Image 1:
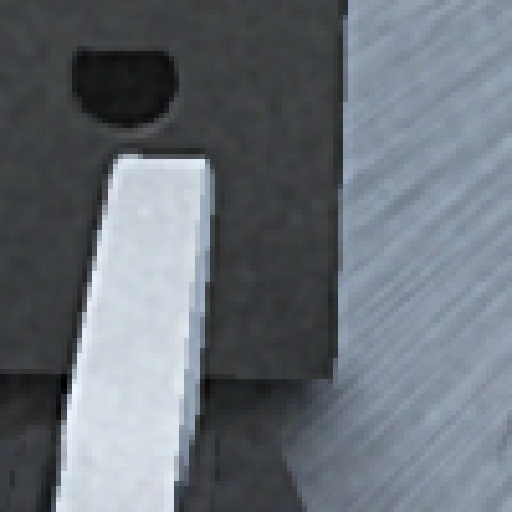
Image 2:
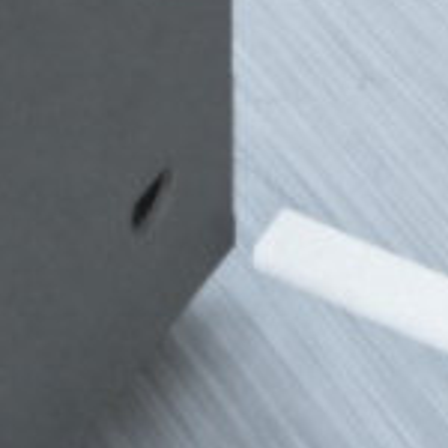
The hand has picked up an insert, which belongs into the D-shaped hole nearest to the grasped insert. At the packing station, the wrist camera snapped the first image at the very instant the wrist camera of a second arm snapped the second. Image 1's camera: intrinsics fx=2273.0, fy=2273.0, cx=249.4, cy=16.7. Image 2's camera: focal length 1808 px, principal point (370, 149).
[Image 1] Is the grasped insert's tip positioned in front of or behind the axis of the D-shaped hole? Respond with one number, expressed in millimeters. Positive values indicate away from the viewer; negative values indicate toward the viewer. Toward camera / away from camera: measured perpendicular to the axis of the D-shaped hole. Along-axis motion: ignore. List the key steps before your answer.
Image 1: tip at (162, 185), D-shaped hole at (124, 84)
Image 2: tip at (270, 239), D-shaped hole at (154, 200)
Let g be the gap along the axis, d the offset away from image 1's camera, and s the offset to the right in image 1
s ≈ 5.0 mm
In image 1 it looks 7.7 mm out along the axis: 0.37 g + 0.93 d - 0.03 s = 7.7
In image 2 it looks 16.0 mm out along the axis: 0.92 g + 0.27 d + 0.28 s = 16.0
Solving: g = 15.2 mm, d = 2.4 mm
=> 2.4
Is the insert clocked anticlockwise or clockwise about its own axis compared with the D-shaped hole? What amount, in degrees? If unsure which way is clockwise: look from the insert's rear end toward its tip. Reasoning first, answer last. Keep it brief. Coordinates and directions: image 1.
Across its tip, its midline runs from (111, 184) to (213, 185)
Matched to the D-shaped hole, that would run from (111, 184) to (213, 185)
So it's rolled about 0°
=> 0°
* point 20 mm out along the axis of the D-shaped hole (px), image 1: (104, 171)
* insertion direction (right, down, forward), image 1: [0.03, -0.34, 0.94]
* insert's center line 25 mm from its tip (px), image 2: (440, 312)
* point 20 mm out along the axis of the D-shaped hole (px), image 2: (285, 261)
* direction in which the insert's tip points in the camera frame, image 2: [-0.88, -0.36, 0.30]
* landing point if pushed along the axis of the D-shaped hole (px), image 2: (174, 194)
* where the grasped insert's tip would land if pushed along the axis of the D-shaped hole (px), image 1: (173, 118)
